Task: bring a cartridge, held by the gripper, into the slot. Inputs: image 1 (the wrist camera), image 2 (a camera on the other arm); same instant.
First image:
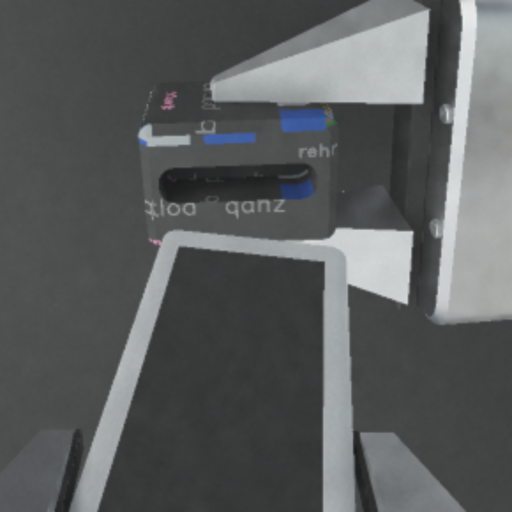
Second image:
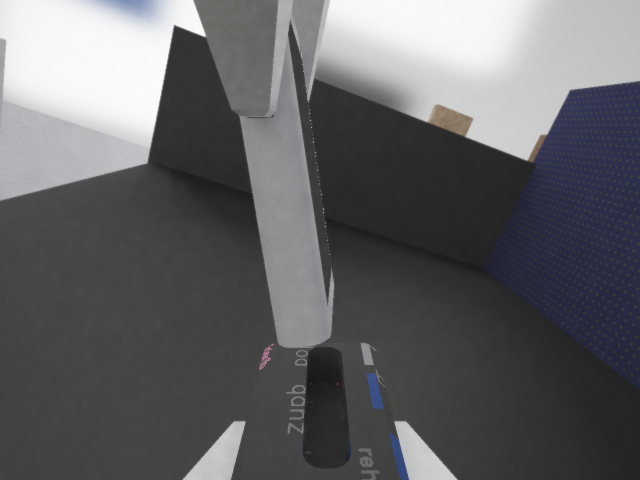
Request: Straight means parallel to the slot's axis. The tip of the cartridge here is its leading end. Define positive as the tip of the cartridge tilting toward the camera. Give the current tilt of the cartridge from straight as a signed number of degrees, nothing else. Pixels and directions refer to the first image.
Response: 7.9
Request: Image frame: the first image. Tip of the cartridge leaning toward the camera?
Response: Yes
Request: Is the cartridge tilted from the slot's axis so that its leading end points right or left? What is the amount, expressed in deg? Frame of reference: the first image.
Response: right, 9.7°
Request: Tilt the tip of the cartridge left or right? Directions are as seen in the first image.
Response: Left
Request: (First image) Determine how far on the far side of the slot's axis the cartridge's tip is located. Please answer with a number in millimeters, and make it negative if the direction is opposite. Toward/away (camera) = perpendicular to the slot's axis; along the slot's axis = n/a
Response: +3.4
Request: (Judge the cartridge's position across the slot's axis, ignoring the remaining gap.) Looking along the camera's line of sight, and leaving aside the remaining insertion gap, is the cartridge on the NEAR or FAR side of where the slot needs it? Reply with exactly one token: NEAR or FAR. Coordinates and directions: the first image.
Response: FAR
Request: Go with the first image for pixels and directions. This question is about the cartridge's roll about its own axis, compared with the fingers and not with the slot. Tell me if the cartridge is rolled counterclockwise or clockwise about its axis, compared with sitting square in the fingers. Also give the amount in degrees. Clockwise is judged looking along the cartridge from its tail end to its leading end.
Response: counterclockwise, 0.7°
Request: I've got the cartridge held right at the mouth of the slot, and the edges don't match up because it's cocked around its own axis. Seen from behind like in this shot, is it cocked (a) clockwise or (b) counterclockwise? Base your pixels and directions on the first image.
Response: a
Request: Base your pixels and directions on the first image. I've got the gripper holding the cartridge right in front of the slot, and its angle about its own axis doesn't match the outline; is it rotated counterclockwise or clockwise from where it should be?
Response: It's rotated 2.6° clockwise from where it should be.
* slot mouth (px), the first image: (237, 183)
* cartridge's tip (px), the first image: (252, 254)
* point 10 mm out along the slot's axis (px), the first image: (239, 203)
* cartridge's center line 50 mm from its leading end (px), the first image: (216, 488)
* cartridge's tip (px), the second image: (311, 307)
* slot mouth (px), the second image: (325, 394)
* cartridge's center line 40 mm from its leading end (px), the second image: (284, 129)
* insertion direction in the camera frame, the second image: [0.00, 0.95, 0.30]
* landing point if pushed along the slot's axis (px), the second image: (312, 400)
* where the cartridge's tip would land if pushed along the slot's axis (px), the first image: (247, 194)
